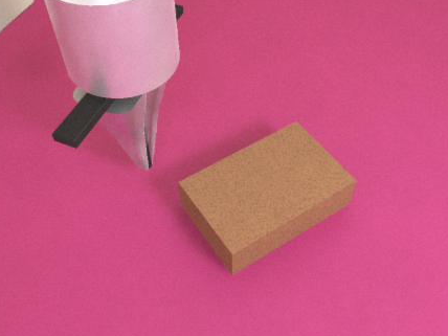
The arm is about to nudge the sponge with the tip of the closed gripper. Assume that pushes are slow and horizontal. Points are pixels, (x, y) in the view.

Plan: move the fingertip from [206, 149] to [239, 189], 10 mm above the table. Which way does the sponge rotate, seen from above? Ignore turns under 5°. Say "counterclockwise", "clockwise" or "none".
counterclockwise

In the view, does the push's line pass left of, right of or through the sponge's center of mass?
Left of it

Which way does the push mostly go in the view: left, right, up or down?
down
